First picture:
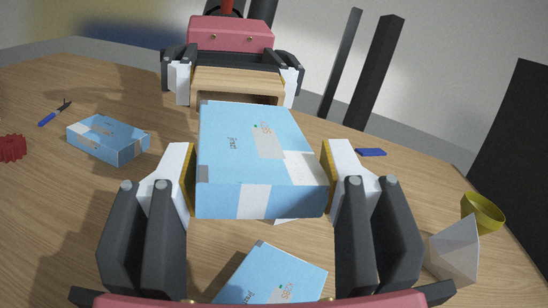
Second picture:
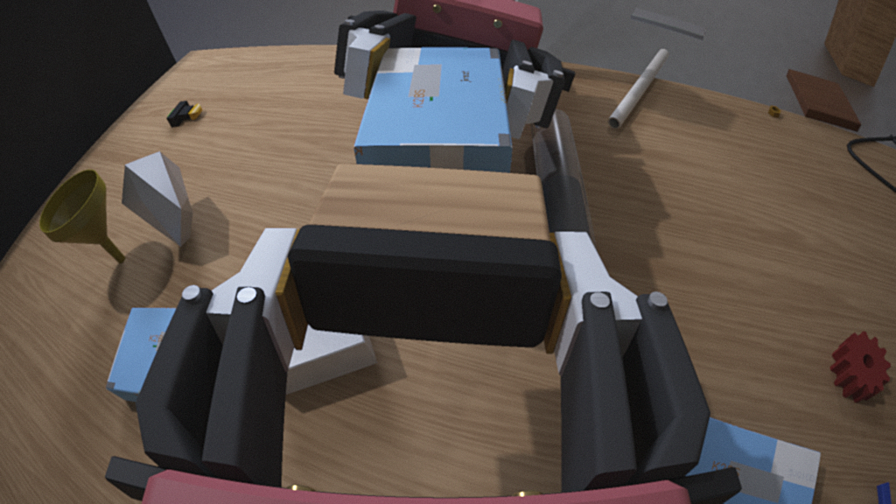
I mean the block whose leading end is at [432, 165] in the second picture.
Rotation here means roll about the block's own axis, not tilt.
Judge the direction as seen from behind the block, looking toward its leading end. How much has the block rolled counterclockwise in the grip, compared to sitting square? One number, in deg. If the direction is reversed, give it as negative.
-11.1

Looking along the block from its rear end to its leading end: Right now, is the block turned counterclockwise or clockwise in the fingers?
clockwise
